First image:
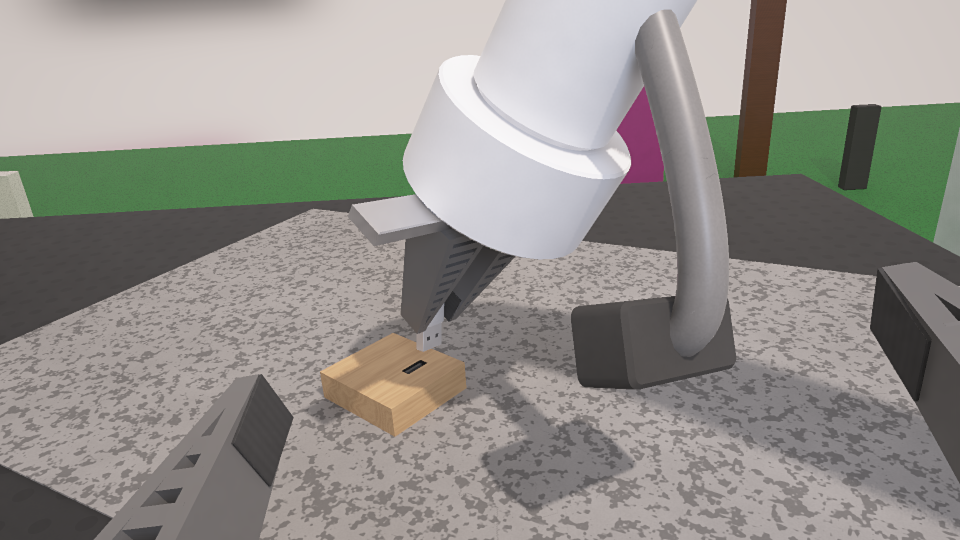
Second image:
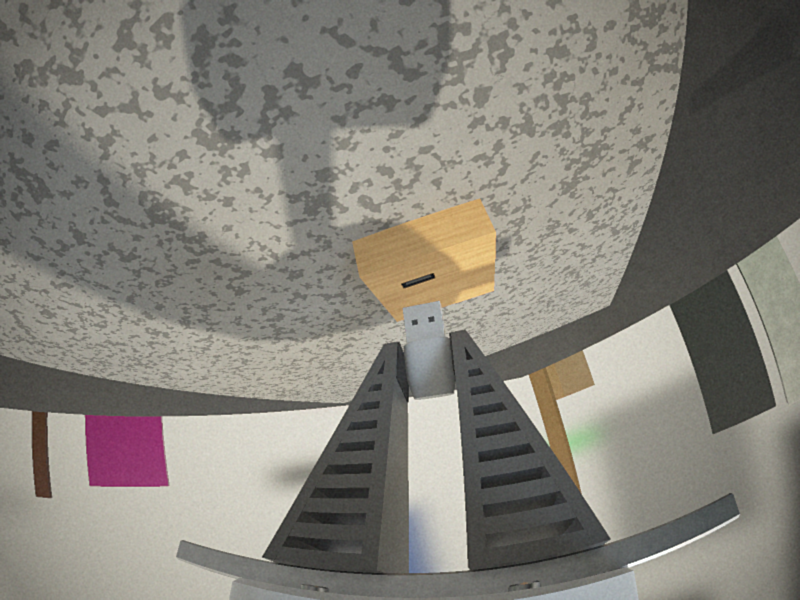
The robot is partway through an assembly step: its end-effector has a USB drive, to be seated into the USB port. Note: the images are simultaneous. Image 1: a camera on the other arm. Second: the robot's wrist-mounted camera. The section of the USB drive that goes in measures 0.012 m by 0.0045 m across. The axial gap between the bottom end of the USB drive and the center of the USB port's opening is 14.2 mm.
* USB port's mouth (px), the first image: x=414, y=366
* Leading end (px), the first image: x=428, y=346
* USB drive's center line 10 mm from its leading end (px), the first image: x=429, y=326
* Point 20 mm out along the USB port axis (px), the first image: x=410, y=329
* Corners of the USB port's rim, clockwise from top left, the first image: x=401, y=370, x=420, y=359, x=427, y=362, x=408, y=374
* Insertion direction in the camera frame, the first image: [0.05, 0.92, 0.38]
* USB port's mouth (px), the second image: x=418, y=280
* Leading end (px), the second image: x=421, y=306
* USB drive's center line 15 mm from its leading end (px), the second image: x=428, y=351
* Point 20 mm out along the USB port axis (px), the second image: x=433, y=331
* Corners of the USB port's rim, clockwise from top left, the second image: x=400, y=283, x=433, y=272, x=435, y=278, x=403, y=288
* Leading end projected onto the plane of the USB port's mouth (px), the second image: x=410, y=268
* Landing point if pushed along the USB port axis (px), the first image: x=431, y=373
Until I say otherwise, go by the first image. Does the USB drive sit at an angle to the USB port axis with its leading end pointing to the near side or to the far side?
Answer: Near side
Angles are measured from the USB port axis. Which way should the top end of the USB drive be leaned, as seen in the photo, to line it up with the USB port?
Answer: Left
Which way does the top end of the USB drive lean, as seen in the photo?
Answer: Right
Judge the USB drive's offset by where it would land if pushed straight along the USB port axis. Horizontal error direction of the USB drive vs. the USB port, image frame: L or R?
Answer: R
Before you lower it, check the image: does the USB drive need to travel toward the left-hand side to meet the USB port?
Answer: Yes
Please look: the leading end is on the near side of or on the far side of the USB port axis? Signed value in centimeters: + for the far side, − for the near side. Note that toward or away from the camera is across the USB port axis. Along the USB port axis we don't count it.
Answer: -0.78
